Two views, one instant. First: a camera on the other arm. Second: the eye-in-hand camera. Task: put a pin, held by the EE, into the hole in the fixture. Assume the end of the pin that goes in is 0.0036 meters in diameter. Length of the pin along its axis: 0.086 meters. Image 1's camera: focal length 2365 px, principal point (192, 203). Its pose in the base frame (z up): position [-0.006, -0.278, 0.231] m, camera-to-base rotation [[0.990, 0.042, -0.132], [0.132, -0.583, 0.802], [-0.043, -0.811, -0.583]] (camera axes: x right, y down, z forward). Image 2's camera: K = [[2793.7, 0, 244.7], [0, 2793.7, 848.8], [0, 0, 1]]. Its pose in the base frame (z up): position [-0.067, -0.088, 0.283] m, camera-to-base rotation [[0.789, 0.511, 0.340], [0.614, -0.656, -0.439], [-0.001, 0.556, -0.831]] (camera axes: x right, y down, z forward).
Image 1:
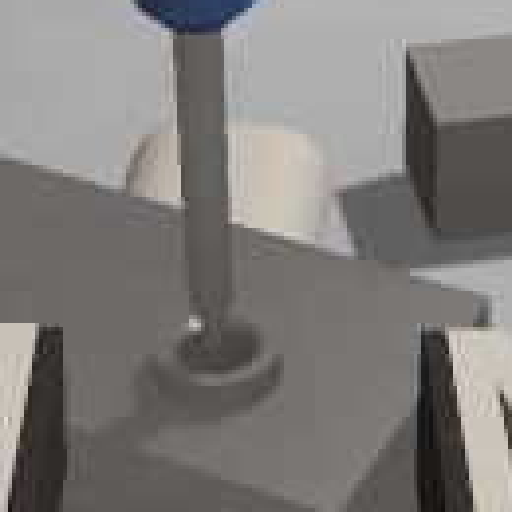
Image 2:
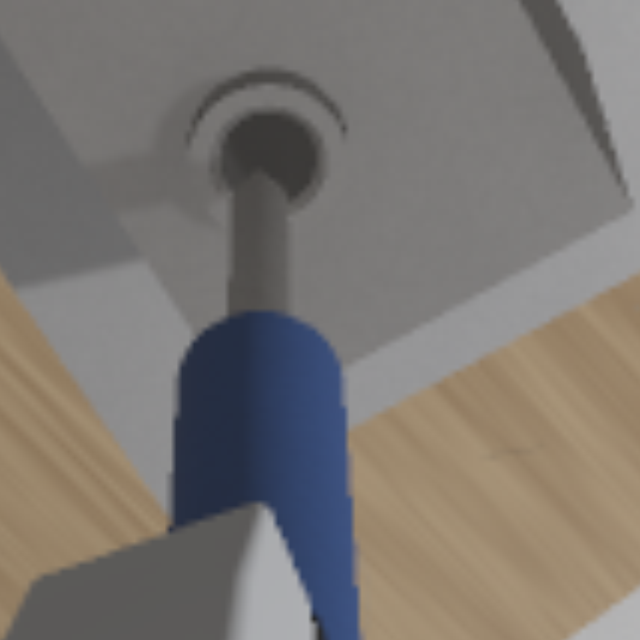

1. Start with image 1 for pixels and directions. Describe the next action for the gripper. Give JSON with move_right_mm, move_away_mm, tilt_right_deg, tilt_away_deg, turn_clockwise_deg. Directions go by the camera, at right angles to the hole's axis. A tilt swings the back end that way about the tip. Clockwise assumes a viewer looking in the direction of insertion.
{"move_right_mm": 0.2, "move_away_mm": 0.9, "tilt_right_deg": 0, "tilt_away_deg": 0, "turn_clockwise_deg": 0}
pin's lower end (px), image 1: (213, 349)
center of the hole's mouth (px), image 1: (215, 343)
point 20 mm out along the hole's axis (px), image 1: (205, 132)
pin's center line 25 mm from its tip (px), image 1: (200, 79)
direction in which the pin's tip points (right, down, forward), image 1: [0.04, 0.81, 0.58]
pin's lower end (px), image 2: (258, 174)
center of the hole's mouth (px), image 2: (268, 163)
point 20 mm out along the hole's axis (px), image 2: (270, 287)
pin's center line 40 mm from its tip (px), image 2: (260, 452)
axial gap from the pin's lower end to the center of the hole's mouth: 0.2 mm
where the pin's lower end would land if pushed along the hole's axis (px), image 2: (258, 173)
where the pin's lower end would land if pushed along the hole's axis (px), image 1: (213, 350)

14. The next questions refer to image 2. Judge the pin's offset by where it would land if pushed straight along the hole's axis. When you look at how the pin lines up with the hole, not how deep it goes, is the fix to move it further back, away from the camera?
No

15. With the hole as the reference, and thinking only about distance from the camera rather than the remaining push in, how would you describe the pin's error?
Further from the camera than the target
